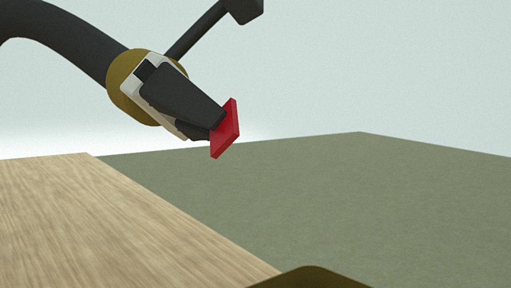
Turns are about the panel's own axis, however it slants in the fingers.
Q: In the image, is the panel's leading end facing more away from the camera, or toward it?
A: Toward
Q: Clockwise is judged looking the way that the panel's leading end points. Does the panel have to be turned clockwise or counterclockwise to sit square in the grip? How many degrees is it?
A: 16° counterclockwise
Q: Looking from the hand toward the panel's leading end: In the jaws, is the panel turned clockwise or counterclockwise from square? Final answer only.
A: Clockwise
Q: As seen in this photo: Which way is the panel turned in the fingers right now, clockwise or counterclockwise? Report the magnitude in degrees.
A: 16° counterclockwise
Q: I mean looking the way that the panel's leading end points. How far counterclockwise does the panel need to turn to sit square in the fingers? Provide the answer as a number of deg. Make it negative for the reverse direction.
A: 16
